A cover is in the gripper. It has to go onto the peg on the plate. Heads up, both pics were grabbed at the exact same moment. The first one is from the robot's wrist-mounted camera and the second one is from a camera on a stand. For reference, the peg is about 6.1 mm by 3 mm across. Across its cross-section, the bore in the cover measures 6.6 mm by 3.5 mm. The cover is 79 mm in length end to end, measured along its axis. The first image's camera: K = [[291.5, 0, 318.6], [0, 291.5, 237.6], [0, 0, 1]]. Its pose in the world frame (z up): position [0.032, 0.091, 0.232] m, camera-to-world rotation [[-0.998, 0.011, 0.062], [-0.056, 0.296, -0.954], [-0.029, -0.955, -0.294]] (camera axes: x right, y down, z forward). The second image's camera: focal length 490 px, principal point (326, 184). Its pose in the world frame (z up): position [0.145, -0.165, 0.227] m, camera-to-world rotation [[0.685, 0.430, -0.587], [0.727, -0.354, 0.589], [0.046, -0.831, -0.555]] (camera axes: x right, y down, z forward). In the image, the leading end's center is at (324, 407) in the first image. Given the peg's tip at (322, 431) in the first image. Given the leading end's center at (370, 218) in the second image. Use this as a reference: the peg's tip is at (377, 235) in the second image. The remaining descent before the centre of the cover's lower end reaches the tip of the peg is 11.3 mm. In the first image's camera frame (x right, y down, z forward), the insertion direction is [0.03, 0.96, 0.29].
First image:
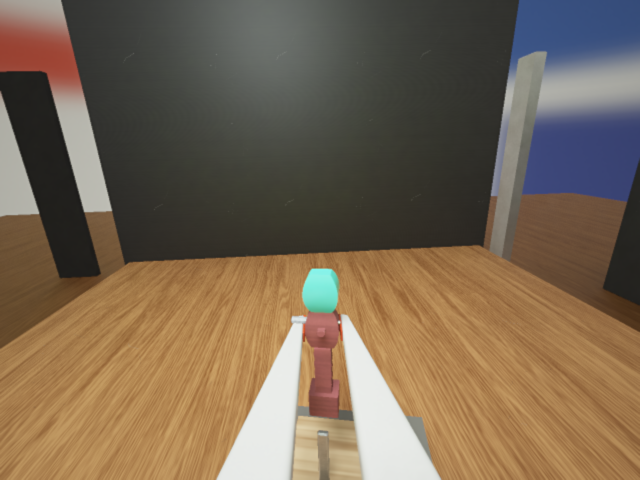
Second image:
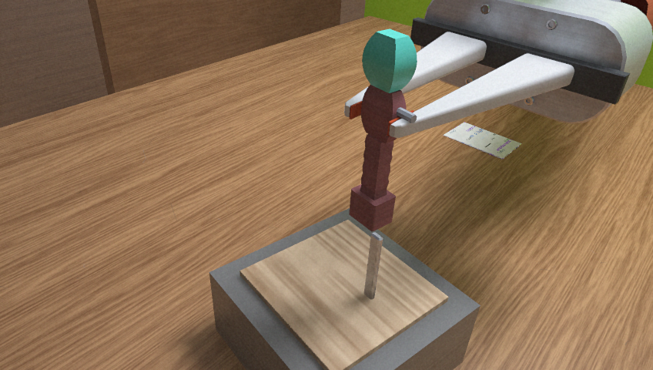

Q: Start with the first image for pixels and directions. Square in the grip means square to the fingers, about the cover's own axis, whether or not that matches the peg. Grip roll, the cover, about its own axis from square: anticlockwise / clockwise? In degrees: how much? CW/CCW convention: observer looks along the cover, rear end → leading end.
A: Clockwise, 8 degrees

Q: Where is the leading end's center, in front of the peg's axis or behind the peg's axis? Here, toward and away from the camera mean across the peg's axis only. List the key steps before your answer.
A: The first image: leading end at (324, 407), peg at (322, 431)
The second image: leading end at (370, 218), peg at (377, 235)
Let g be the gap along the axis, d the offset away from the first image's camera, and s the offset to the right in the first image
s ≈ 1.5 mm
In the first image it looks 10.9 mm out along the axis: 0.63 g + 0.77 d = 10.9
In the second image it looks 6.7 mm out along the axis: 0.78 g - 0.53 d + 0.34 s = 6.7
Solving: g = 11.3 mm, d = 4.9 mm
Final answer: Behind
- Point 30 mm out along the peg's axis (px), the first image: (321, 386)
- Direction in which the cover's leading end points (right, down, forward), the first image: [0.03, 0.96, 0.29]
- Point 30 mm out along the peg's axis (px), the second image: (384, 179)
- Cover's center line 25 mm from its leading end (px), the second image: (376, 169)
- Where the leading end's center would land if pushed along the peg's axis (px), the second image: (367, 238)
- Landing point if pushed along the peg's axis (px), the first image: (325, 423)

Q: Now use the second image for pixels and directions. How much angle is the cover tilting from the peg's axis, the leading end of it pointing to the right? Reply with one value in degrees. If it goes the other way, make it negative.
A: 0
